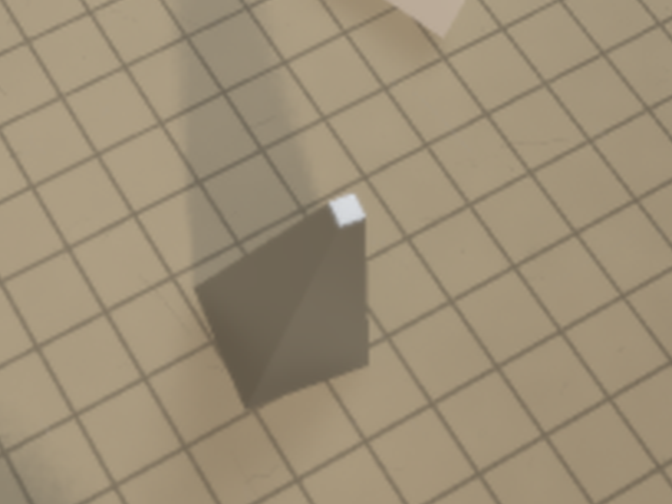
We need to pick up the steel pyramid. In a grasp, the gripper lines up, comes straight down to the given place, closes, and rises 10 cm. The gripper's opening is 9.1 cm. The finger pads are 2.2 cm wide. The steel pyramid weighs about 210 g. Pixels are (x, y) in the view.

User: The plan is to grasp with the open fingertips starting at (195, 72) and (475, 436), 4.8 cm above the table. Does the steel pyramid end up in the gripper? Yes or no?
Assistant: Yes
